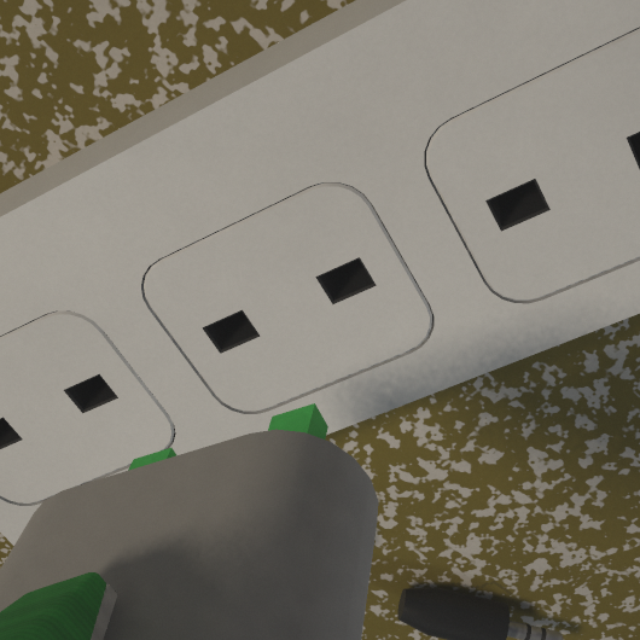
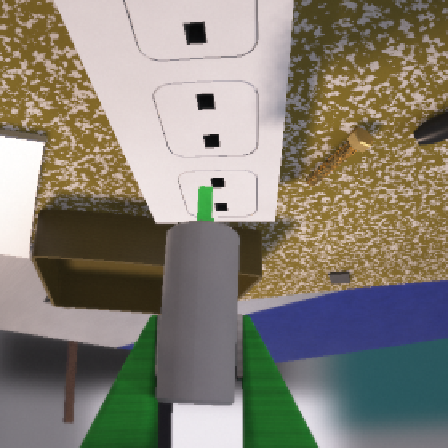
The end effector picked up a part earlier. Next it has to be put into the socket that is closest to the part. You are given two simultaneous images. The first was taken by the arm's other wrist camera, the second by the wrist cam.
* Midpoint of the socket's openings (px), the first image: (287,307)
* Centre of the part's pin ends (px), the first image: (228,441)
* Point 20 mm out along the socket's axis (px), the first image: (269,378)
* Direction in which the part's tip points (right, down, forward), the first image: [0.12, -0.49, 0.86]
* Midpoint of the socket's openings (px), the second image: (209,122)
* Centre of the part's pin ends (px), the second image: (207,206)
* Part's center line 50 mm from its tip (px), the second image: (199,362)
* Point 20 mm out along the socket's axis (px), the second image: (207,168)
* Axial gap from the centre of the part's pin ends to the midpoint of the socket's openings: 0.0318 m
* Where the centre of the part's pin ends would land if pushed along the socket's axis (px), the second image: (210,130)
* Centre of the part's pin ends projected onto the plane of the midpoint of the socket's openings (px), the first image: (265,317)

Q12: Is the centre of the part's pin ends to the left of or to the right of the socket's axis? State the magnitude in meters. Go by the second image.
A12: Right, 0.0006 m

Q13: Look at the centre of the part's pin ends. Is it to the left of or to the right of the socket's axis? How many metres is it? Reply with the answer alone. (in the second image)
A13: Right, 0.0006 m

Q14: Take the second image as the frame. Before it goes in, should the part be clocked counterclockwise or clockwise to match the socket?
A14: counterclockwise

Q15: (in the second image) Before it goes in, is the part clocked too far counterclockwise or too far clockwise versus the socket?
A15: clockwise

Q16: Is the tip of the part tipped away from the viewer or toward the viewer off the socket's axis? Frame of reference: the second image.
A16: Toward

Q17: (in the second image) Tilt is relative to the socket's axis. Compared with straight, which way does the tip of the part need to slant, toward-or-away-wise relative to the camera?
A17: Away from the camera

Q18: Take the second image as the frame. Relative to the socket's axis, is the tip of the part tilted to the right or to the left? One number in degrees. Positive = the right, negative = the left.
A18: 1

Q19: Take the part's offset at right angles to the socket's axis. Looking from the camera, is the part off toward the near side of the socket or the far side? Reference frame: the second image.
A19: Far side

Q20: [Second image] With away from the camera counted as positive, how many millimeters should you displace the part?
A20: -4.3 mm
